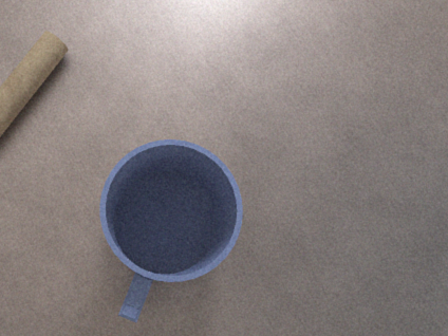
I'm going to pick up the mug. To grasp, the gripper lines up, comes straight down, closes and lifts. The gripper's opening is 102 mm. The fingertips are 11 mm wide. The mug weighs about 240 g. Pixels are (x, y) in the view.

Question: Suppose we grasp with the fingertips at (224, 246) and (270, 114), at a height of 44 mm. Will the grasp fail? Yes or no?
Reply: Yes
